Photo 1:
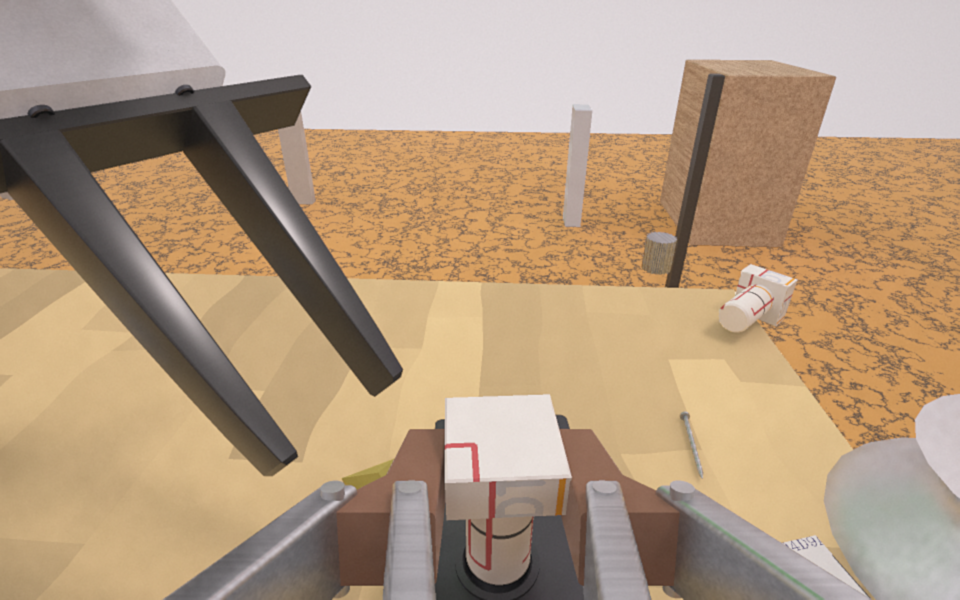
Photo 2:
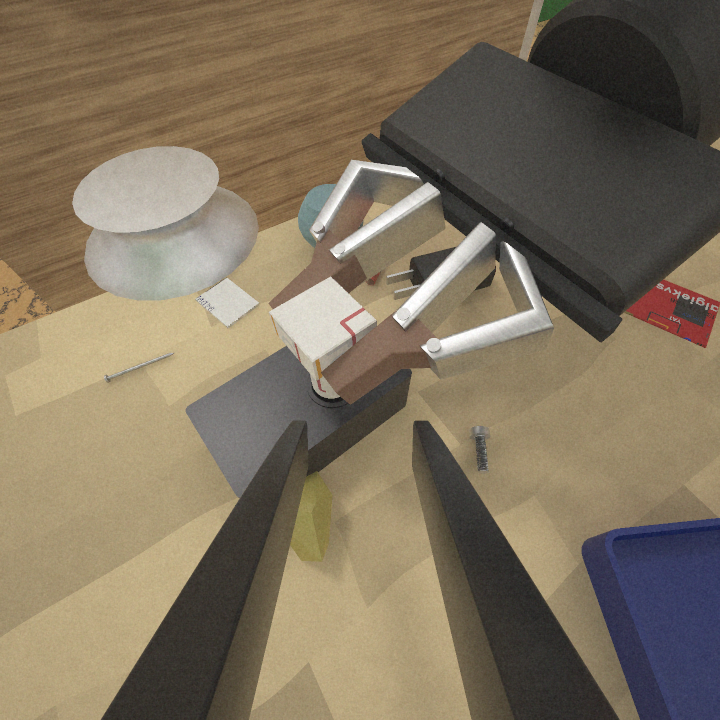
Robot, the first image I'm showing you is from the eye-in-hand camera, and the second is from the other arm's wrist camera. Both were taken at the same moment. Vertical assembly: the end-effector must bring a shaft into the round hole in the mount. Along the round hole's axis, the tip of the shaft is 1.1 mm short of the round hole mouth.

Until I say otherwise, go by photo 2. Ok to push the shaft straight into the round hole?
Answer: Yes. It's lined up and straight, so push it straight in.
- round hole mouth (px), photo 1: (497, 559)
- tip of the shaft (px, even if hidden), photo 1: (498, 555)
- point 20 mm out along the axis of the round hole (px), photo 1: (498, 510)
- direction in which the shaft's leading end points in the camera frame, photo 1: [-0.01, 0.87, 0.50]
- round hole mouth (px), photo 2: (333, 383)
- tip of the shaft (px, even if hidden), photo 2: (332, 381)
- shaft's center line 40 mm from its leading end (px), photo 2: (323, 325)
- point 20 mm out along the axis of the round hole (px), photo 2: (329, 358)
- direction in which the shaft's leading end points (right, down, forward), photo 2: [0.02, 0.54, 0.84]
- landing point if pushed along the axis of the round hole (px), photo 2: (332, 383)
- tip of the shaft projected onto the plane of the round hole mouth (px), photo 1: (498, 558)

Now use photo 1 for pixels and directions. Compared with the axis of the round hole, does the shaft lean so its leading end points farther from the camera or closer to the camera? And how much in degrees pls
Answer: 0 deg
